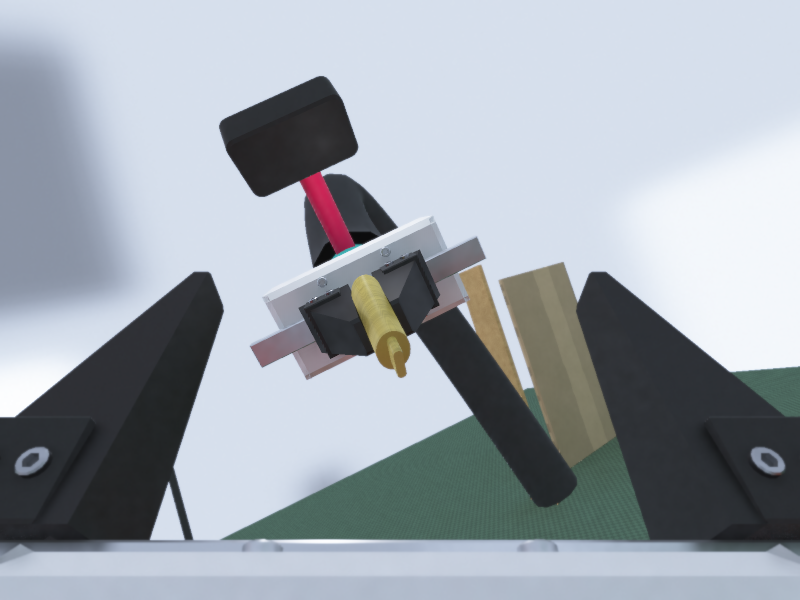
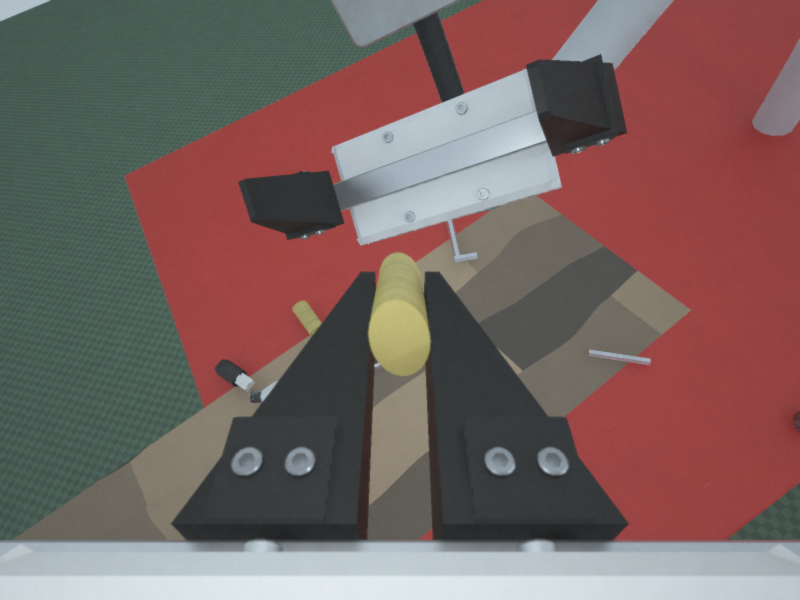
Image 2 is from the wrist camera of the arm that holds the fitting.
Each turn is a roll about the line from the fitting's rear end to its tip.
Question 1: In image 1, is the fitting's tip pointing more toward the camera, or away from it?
Toward
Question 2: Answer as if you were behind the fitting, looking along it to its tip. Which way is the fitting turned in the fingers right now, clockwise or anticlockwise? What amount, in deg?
Anticlockwise, 11°
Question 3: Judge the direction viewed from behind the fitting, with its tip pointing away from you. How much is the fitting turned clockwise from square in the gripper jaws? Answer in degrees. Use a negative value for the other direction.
-11
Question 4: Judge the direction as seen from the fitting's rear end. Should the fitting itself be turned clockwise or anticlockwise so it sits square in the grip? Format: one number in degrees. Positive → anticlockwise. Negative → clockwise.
-11
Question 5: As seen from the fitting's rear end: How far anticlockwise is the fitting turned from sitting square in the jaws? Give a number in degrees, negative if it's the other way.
+11
